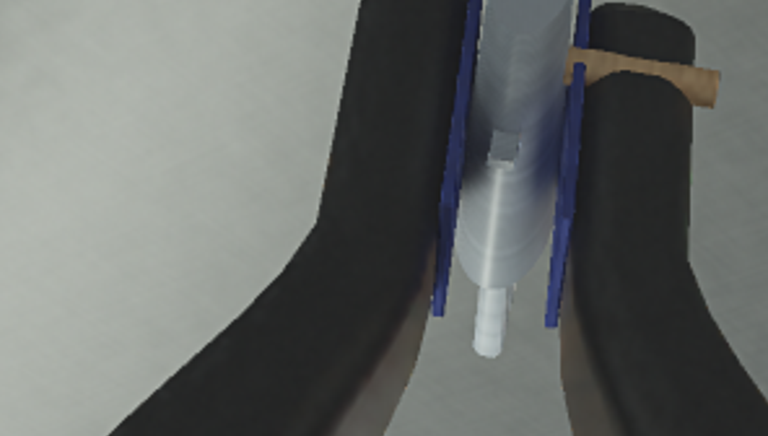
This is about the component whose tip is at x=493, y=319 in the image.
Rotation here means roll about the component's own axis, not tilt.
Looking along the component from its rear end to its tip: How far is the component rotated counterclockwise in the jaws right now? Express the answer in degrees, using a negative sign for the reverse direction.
-5

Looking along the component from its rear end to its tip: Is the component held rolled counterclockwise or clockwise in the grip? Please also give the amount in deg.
Clockwise, 5 degrees
